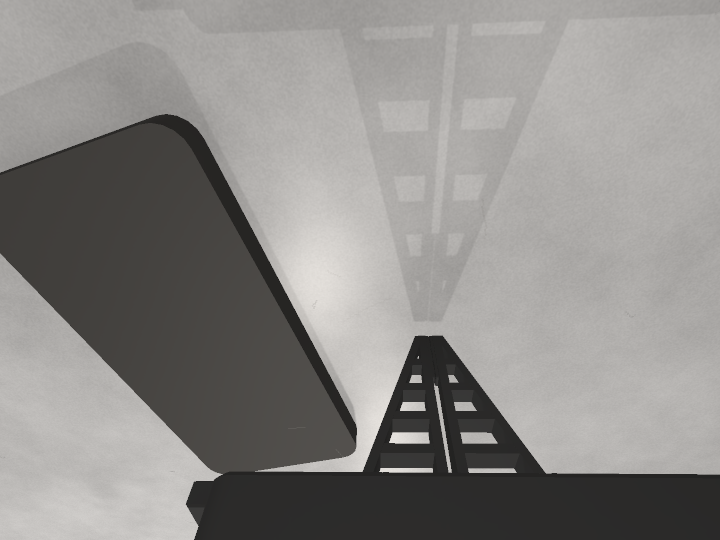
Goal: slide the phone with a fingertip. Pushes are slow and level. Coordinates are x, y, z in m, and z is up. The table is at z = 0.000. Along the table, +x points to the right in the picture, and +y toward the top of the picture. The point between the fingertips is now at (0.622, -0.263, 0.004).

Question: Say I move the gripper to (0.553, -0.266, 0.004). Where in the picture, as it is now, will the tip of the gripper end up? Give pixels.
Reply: (240, 342)

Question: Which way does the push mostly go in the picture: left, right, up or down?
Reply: left

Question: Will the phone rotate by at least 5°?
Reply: No
